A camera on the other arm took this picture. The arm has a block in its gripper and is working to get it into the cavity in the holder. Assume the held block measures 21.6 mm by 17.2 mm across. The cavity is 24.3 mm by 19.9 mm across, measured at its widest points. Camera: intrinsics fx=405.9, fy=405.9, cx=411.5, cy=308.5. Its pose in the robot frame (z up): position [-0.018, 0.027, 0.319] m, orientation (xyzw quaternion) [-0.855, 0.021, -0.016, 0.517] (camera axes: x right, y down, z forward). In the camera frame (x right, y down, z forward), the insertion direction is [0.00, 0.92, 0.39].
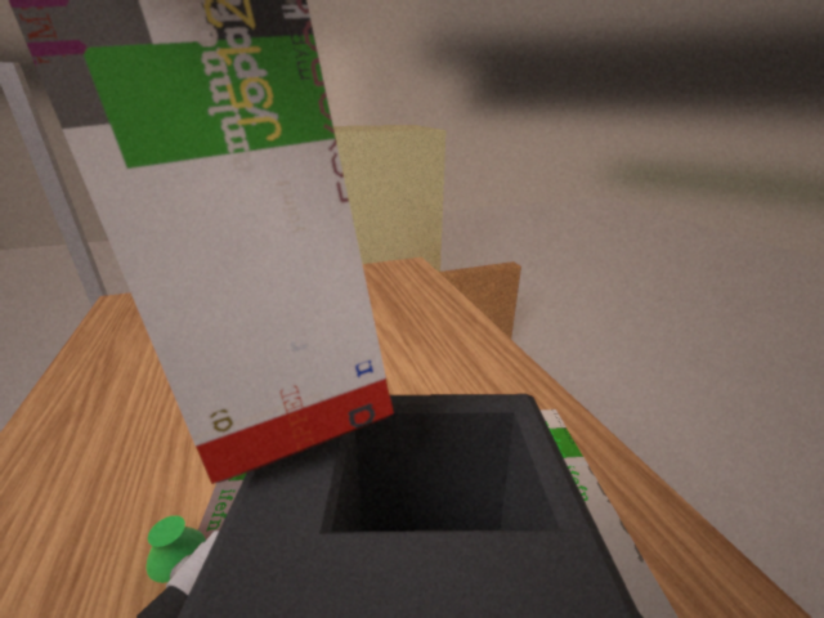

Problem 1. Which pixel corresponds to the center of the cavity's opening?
x=439, y=455

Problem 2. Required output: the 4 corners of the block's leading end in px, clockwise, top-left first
x=224, y=415, x=353, y=371, x=385, y=418, x=222, y=481

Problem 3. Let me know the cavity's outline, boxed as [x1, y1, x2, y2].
[330, 407, 561, 525]

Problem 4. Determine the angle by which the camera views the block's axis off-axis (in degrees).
60

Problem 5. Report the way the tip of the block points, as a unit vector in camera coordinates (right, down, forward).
[0.16, 0.93, 0.34]

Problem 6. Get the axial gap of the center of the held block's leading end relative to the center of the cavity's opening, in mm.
2.2

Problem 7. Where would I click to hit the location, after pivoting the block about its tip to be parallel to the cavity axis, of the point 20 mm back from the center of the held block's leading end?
x=281, y=278

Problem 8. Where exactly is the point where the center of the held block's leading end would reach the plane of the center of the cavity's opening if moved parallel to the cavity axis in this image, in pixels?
x=301, y=429

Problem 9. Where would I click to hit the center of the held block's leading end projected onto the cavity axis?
x=439, y=442

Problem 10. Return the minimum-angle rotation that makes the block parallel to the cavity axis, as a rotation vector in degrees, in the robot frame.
[3, 9, -1]

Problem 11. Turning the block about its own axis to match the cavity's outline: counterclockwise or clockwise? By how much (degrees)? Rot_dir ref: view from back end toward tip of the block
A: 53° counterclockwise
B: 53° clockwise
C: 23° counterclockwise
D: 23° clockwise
D

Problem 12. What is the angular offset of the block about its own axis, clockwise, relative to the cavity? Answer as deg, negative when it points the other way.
-23

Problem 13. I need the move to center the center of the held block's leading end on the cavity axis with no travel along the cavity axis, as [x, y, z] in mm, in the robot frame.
[18.5, -6.0, 0.5]

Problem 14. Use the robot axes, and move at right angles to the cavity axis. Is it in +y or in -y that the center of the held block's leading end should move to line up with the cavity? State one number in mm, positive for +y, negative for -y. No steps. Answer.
-6.0

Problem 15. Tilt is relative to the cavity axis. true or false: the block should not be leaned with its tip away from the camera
false

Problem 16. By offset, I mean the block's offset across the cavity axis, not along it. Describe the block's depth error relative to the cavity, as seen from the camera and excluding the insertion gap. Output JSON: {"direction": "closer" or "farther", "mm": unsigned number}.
{"direction": "farther", "mm": 7.6}

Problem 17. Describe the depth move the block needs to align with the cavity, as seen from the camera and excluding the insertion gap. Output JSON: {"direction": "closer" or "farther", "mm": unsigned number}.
{"direction": "closer", "mm": 7.6}

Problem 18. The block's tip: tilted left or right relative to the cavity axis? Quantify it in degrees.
9° right
